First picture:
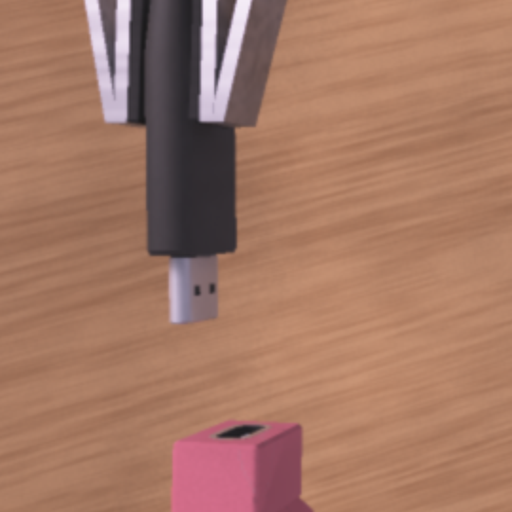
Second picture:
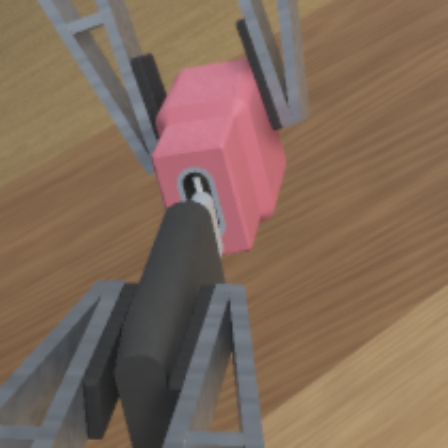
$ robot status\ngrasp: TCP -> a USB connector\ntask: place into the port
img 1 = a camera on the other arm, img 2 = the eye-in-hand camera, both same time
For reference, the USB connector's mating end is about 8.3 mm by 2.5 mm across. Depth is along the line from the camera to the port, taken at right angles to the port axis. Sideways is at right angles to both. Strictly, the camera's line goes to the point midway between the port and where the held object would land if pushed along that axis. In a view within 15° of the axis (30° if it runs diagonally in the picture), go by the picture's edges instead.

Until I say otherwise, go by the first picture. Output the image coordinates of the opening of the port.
[241, 431]
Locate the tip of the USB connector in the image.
[194, 321]
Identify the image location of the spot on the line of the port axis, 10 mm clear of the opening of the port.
[243, 338]
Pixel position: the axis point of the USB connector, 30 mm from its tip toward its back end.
[191, 37]
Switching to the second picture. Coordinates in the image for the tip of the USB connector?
[207, 223]
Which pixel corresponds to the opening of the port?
[201, 204]
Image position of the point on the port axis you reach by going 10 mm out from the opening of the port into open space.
[185, 248]
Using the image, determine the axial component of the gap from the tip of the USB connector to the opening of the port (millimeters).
12.1 mm
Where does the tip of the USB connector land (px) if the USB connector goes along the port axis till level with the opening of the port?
[225, 171]
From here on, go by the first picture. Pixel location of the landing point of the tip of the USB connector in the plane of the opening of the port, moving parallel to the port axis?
[191, 436]
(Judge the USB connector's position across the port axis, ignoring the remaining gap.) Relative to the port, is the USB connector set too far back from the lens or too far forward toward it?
Too far forward toward the lens, 2.2 mm.
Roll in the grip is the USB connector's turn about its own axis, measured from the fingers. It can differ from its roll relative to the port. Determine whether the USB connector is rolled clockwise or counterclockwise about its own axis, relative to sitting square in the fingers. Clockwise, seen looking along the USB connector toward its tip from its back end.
Counterclockwise
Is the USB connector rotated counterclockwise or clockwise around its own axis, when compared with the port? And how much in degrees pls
Clockwise, 2.8 degrees
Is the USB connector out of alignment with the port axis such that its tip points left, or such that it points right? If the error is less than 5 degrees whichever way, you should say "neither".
neither
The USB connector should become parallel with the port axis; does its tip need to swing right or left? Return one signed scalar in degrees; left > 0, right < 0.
2.0
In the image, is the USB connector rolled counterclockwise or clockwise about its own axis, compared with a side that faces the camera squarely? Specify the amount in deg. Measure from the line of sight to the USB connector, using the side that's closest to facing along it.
Clockwise, 25.6 degrees
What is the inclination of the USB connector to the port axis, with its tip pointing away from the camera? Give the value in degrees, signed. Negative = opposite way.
0.2
